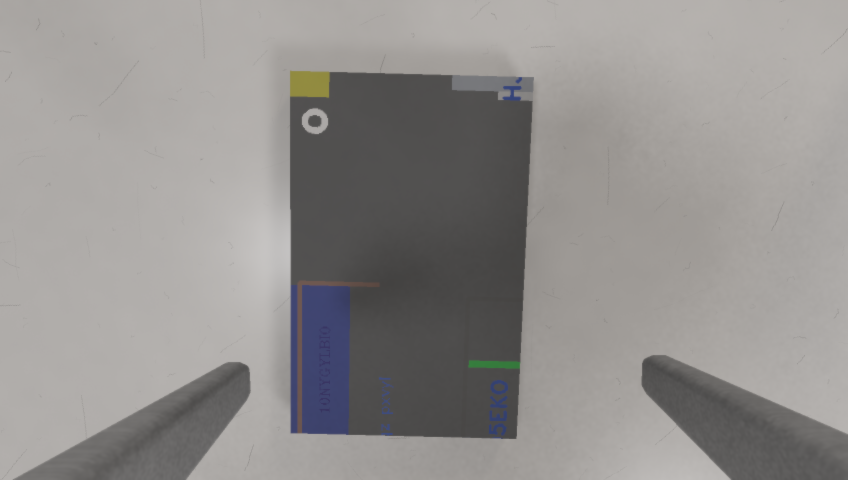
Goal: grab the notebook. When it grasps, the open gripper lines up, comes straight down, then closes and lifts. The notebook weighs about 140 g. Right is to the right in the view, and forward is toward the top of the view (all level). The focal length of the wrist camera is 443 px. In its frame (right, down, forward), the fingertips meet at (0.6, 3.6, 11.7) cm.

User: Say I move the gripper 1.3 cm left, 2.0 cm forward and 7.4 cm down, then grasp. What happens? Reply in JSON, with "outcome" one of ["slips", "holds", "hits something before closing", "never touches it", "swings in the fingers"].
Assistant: {"outcome": "holds"}

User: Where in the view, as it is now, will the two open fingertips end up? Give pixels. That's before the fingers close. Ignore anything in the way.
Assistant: (286, 264) and (529, 260)

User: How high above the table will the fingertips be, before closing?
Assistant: 0.4 cm

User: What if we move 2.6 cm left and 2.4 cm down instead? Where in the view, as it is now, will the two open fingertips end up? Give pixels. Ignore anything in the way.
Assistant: (195, 349) and (521, 344)

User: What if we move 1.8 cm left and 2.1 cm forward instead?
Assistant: (178, 303) and (576, 296)

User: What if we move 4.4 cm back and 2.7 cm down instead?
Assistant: (286, 475) and (595, 470)

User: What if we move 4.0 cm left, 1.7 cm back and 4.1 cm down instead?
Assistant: (185, 379) and (473, 374)

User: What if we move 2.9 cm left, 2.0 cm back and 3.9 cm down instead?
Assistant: (215, 388) and (504, 383)

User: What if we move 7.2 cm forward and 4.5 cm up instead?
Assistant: (112, 30) and (814, 17)

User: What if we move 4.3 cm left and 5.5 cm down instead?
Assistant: (194, 322) and (460, 317)

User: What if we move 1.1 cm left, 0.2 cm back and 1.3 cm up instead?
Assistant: (183, 408) and (620, 401)
